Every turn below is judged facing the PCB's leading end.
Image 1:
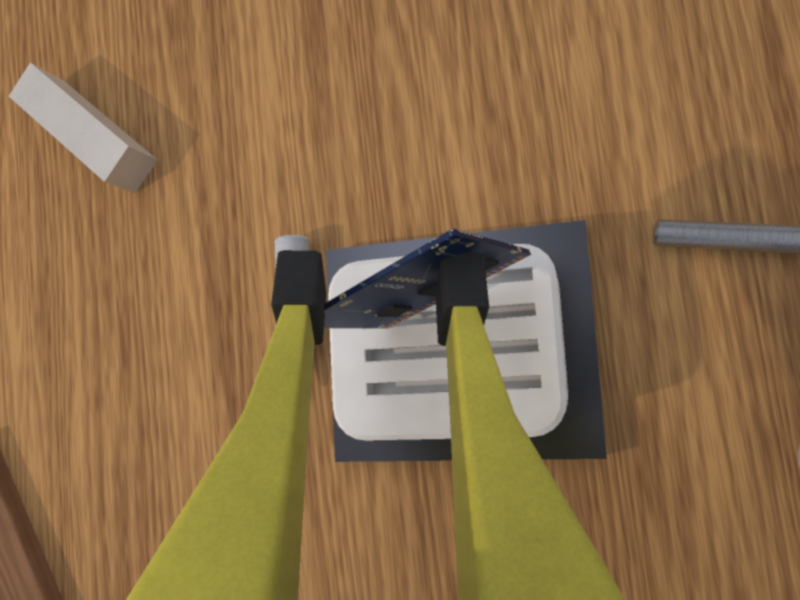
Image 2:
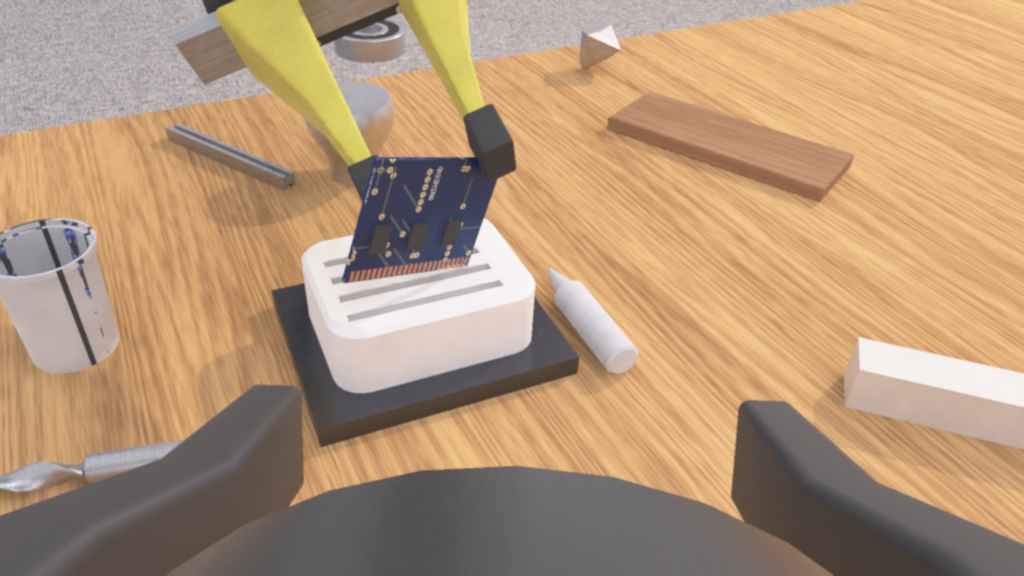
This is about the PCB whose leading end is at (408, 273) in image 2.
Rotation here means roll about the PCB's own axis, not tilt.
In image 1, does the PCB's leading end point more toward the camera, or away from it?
away
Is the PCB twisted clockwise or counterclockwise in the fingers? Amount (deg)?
23° clockwise
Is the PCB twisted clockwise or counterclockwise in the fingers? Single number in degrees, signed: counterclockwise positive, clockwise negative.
-23
